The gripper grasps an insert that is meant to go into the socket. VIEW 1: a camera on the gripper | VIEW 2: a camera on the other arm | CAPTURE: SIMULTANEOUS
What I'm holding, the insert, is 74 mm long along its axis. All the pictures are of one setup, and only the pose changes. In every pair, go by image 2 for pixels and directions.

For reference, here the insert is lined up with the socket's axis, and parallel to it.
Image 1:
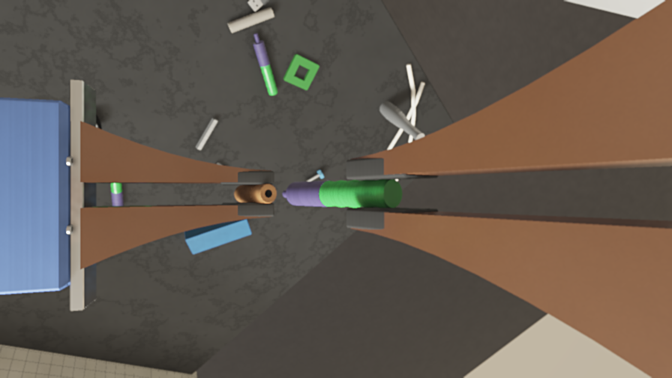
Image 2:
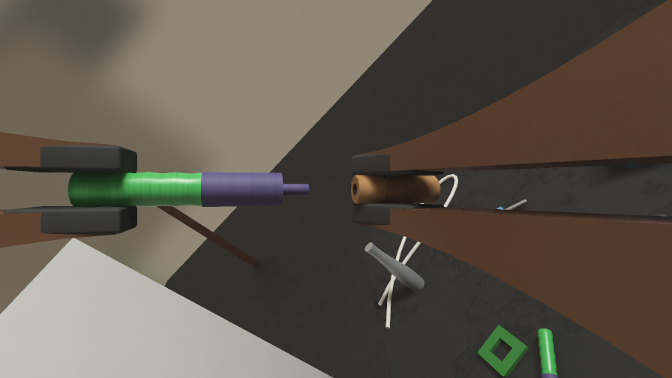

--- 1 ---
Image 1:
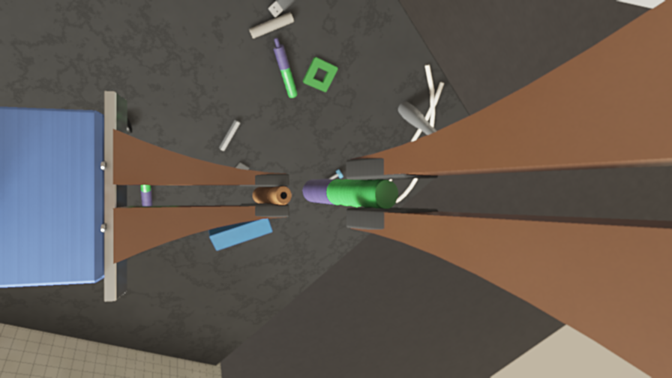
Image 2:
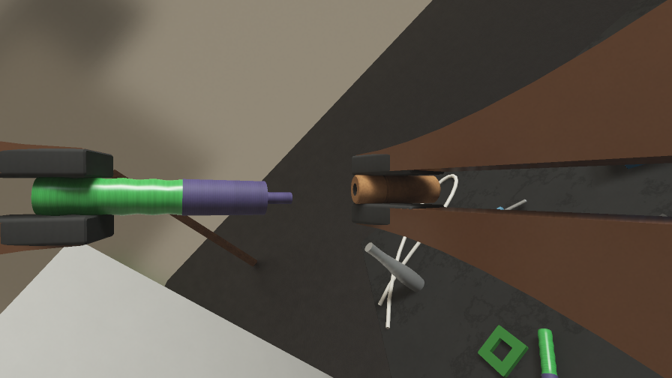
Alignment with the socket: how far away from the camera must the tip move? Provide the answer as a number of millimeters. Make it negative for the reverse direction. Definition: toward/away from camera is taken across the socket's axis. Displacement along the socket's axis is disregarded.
-1

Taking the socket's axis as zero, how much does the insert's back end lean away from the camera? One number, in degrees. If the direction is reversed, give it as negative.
-8

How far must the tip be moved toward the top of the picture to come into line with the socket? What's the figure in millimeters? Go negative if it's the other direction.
3

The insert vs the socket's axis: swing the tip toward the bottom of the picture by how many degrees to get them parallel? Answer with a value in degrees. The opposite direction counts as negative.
-1
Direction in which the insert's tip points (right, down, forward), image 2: [0.92, 0.02, 0.40]

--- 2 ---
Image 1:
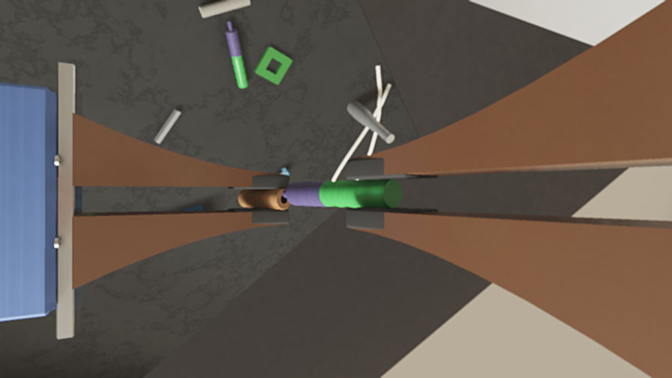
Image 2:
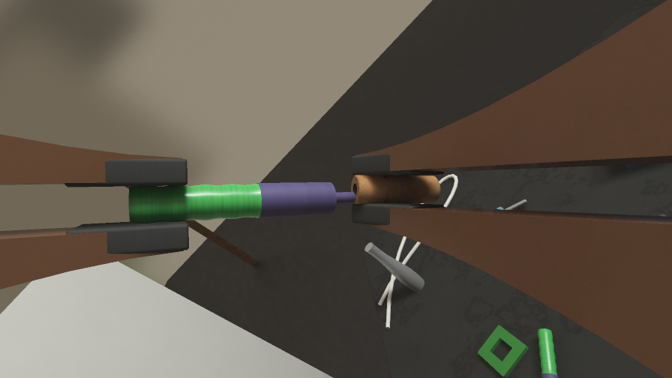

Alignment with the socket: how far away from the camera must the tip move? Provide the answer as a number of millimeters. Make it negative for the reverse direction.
-1

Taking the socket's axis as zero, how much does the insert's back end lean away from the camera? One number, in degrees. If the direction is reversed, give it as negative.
-10

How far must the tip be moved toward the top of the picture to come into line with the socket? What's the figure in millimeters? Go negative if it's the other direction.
3

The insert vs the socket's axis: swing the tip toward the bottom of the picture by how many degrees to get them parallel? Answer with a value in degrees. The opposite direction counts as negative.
1
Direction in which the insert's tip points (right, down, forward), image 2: [0.91, -0.02, 0.42]

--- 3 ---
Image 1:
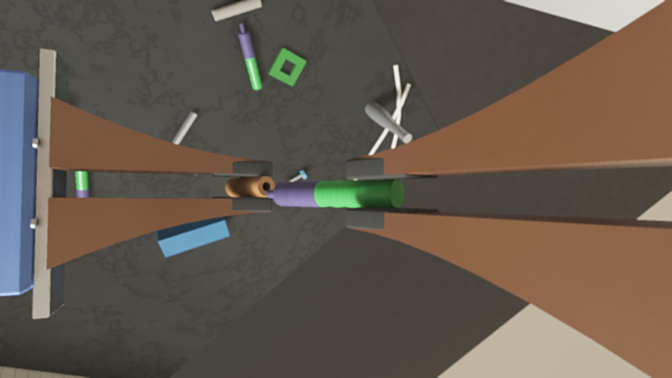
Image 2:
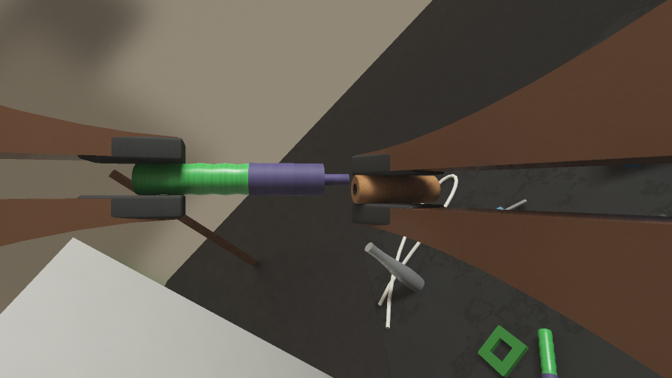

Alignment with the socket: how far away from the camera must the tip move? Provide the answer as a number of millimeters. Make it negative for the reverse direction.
0

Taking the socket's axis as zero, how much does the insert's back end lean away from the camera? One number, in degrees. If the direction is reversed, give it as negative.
6

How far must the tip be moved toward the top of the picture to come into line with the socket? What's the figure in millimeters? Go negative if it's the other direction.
-4

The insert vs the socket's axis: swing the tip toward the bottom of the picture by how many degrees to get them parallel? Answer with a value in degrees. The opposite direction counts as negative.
0
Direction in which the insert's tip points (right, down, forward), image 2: [0.99, 0.00, 0.16]

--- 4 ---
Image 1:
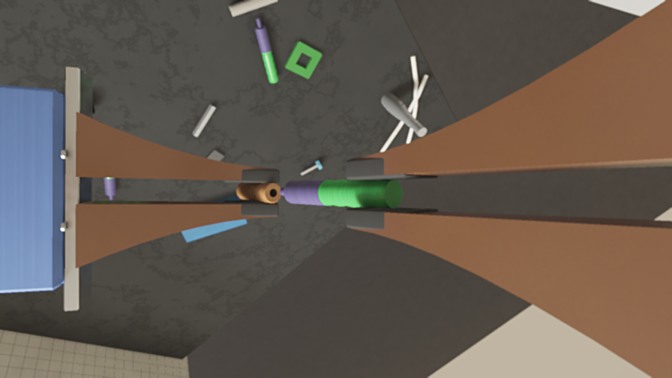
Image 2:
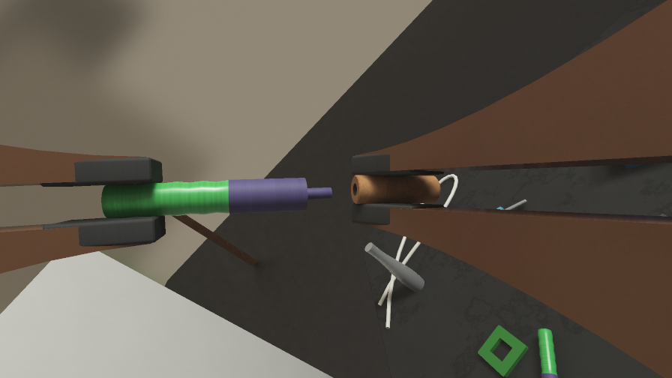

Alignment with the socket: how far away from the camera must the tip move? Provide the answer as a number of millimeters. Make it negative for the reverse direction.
0

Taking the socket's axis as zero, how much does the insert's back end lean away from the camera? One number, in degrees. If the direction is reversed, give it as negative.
1

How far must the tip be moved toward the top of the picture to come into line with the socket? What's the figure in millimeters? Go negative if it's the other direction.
1

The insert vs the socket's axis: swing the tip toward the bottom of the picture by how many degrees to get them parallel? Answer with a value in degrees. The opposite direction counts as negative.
2
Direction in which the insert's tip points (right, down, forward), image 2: [0.97, -0.03, 0.25]
